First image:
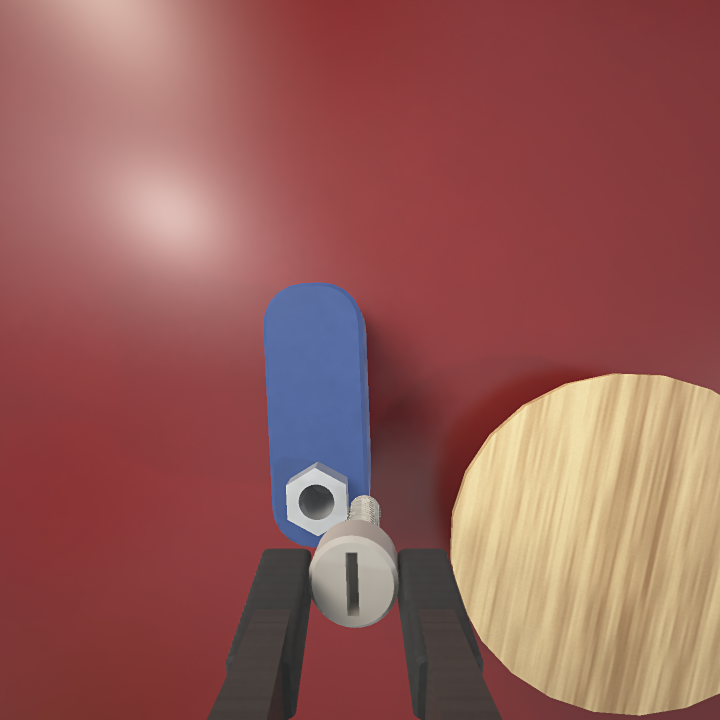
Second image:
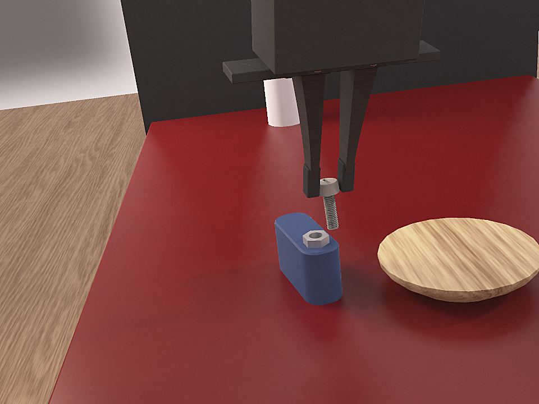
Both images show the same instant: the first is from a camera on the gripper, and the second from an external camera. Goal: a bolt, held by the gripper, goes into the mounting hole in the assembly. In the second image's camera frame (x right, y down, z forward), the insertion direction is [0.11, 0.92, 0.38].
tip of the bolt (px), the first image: (364, 510)
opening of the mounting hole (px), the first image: (316, 502)
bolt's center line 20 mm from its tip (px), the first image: (358, 546)
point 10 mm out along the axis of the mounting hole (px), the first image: (309, 519)
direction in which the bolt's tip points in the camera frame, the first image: [0.09, 0.01, 1.00]
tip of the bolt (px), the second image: (333, 227)
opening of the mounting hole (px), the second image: (315, 235)
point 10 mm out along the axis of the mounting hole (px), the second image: (314, 222)
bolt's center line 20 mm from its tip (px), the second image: (329, 200)
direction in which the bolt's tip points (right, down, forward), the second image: [0.16, 0.93, 0.33]
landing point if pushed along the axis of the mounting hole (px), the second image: (333, 231)
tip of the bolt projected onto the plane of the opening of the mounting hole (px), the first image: (365, 505)
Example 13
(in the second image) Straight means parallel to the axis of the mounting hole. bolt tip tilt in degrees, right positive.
3
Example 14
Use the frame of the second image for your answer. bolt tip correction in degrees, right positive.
-3
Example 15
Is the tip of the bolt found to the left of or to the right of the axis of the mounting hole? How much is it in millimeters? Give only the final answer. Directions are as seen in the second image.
12.2 mm right
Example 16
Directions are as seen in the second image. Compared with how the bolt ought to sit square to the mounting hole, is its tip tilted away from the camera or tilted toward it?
Toward it
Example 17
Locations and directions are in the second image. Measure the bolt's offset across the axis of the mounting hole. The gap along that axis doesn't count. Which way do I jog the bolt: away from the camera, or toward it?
toward
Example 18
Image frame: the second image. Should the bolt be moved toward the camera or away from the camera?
toward the camera
